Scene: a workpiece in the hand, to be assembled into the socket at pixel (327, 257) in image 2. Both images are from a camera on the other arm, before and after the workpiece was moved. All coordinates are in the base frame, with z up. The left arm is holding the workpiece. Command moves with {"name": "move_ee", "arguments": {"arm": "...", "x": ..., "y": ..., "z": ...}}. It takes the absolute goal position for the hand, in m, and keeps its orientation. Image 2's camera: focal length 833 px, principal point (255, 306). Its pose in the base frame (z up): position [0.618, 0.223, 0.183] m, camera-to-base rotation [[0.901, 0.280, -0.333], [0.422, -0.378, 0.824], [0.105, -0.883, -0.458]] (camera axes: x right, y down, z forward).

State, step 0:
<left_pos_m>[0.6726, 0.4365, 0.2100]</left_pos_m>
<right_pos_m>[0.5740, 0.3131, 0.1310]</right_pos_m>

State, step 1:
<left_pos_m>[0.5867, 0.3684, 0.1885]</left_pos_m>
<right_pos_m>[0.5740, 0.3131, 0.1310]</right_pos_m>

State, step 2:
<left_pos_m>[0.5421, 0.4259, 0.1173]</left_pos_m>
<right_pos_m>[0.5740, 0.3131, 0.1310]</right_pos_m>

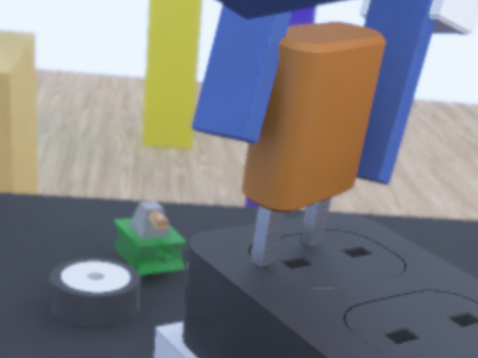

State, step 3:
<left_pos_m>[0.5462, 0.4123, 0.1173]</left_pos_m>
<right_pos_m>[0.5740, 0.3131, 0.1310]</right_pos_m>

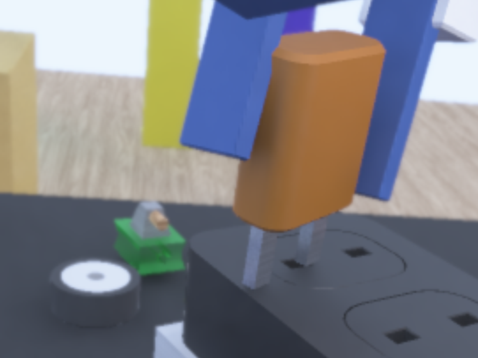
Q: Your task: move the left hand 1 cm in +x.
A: {"name": "move_ee", "arguments": {"arm": "left", "x": 0.5562, "y": 0.4123, "z": 0.1173}}
